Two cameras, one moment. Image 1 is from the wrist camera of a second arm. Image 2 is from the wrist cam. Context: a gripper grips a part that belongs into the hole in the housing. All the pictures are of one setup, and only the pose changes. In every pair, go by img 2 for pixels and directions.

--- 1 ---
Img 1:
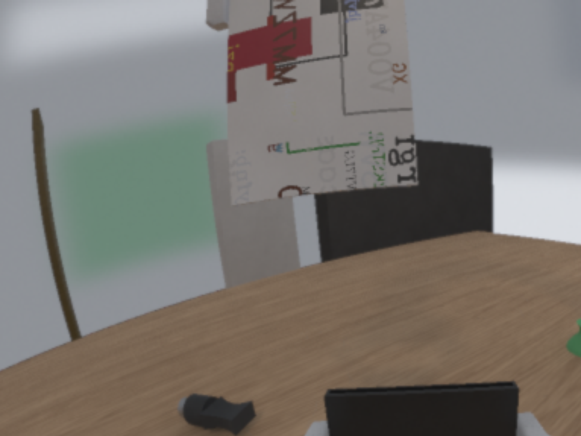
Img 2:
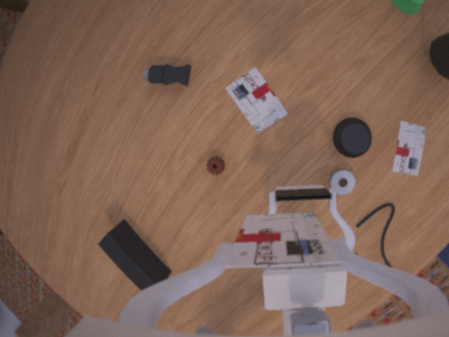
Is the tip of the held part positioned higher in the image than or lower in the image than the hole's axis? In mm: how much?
1.5 mm lower
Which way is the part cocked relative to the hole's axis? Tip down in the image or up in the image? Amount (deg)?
0.0°
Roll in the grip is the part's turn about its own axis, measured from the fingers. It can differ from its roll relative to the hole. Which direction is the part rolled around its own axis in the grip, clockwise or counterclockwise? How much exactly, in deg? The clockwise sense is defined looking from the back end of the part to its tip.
0.0°
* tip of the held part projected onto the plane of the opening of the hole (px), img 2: (279, 198)
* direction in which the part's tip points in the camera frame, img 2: [0.02, -0.25, 0.97]
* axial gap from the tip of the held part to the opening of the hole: 58.8 mm

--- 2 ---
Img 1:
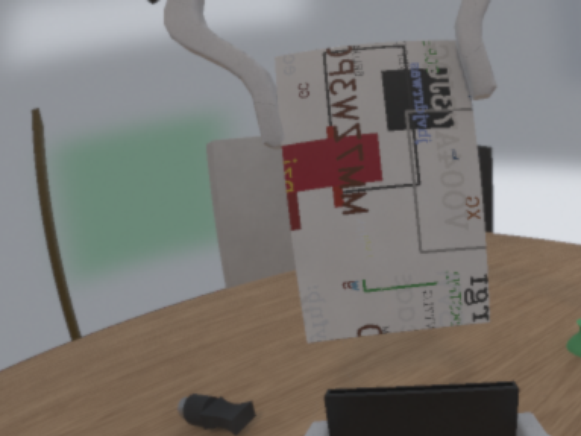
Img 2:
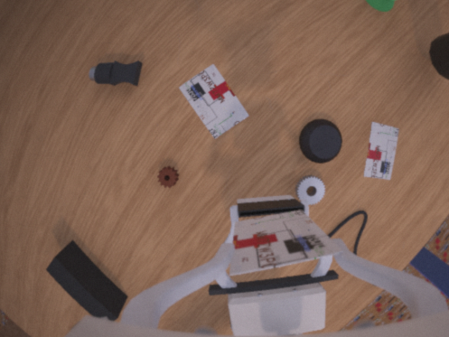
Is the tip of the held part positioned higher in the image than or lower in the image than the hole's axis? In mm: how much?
0.3 mm higher
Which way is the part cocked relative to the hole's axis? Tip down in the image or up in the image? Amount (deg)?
0.7° up
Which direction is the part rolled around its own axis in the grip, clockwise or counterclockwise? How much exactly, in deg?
6.1° counterclockwise
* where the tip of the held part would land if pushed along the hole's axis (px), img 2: (265, 211)
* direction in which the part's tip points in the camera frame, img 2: [-0.12, -0.23, 0.97]
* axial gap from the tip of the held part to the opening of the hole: 17.5 mm

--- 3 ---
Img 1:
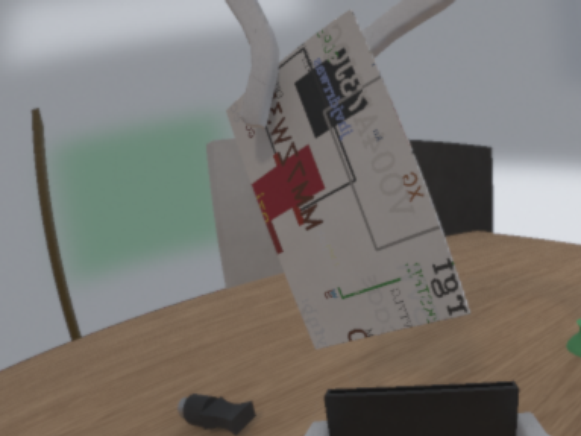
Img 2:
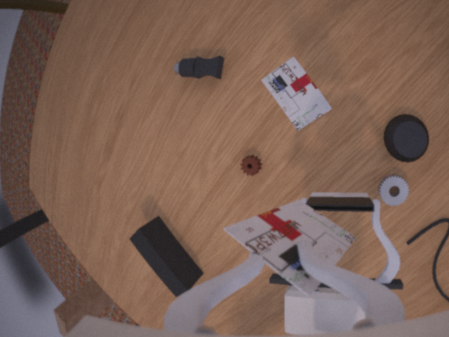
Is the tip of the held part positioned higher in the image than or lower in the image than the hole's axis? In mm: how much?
4.4 mm lower
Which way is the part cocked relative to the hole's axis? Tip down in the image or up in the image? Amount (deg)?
0.5° down
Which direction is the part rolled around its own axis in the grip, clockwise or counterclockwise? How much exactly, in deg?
28.8° clockwise
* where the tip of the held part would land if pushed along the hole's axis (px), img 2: (327, 212)
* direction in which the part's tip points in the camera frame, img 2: [0.53, -0.20, 0.82]
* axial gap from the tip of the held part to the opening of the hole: 18.4 mm
